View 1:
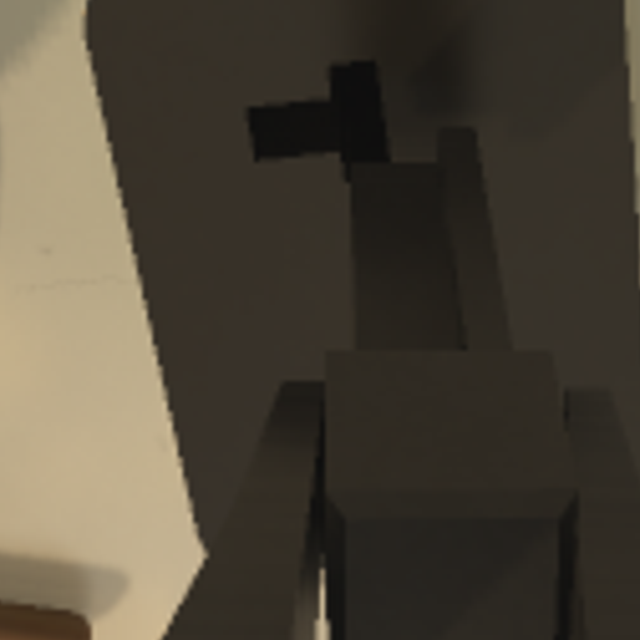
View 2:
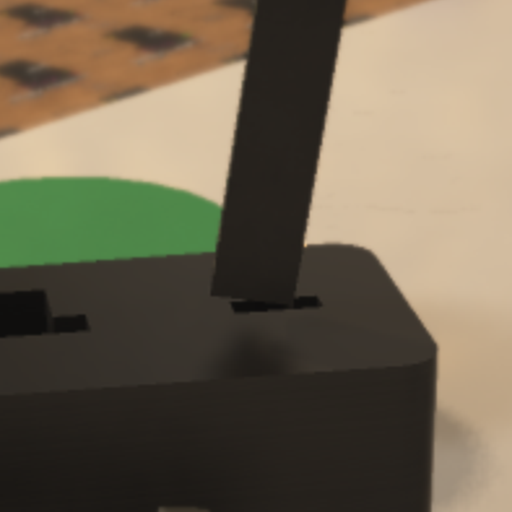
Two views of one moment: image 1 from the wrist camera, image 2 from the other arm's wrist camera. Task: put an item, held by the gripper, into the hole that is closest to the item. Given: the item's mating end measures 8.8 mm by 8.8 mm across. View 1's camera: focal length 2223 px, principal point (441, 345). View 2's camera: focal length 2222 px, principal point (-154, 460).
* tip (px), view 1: (412, 186)
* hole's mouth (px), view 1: (317, 127)
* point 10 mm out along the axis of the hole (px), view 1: (316, 199)
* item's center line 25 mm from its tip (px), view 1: (426, 341)
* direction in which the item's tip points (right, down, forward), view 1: [-0.05, -0.45, 0.89]
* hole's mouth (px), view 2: (270, 294)
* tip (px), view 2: (249, 285)
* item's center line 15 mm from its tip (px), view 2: (271, 154)
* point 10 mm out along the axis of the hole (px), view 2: (271, 209)
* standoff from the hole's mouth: 3.7 mm
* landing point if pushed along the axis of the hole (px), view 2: (249, 317)
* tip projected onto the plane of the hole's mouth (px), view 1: (410, 159)
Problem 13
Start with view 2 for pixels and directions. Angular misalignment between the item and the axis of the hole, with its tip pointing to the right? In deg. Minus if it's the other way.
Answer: -9
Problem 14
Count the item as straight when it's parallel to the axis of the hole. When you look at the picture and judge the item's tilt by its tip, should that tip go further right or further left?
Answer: The tip should go further right.
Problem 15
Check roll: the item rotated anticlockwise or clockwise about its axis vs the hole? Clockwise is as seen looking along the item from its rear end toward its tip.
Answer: clockwise
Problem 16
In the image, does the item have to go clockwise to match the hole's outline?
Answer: No.
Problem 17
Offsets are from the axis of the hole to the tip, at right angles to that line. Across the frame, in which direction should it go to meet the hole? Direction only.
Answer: right
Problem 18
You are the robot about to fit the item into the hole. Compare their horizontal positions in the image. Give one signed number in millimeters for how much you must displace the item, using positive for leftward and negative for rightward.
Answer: -2.3 mm
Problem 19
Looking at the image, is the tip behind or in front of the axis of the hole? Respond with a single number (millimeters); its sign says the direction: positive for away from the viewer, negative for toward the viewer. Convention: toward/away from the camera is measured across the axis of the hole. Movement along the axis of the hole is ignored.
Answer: -6.9
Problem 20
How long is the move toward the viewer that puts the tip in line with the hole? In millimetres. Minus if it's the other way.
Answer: -6.9
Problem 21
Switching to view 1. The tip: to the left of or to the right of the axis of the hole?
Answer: right
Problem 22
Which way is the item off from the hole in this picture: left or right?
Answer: right
